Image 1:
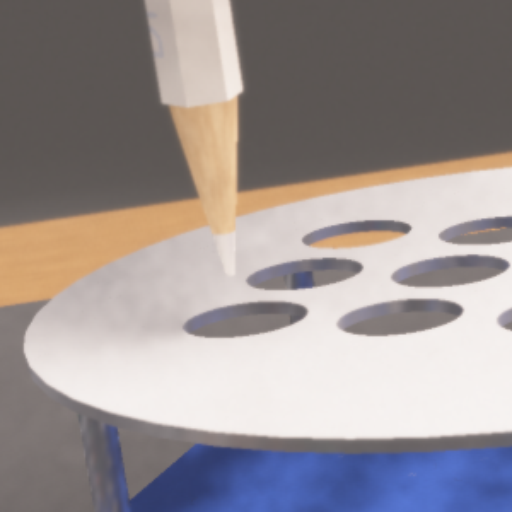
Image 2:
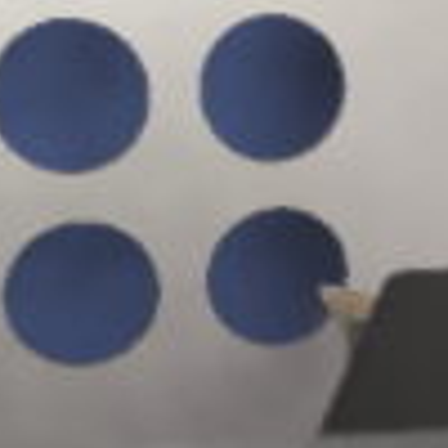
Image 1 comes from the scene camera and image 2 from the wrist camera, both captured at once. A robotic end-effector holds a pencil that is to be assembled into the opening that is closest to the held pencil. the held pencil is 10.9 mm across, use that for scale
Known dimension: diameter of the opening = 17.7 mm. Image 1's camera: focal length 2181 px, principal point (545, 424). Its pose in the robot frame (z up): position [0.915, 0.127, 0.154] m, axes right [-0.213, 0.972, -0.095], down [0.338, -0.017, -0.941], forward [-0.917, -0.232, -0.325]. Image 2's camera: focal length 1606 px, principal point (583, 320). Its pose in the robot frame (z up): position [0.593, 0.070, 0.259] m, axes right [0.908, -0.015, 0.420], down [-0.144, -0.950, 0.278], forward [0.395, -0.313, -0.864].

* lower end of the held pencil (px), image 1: (230, 274)
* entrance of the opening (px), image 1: (245, 319)
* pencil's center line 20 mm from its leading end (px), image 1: (208, 133)
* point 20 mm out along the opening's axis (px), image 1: (225, 180)
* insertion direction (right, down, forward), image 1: [0.09, 0.94, 0.33]
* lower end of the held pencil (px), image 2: (323, 289)
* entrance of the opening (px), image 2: (278, 277)
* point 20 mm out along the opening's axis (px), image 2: (324, 323)
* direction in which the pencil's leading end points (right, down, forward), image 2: [-0.47, -0.26, 0.85]
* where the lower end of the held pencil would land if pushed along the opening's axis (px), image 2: (306, 273)
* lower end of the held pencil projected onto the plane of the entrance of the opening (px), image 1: (238, 326)

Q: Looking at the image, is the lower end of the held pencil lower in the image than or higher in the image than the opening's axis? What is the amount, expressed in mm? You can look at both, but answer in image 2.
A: higher, 0.2 mm

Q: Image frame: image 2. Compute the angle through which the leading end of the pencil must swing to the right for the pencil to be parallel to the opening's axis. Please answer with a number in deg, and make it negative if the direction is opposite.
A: +3
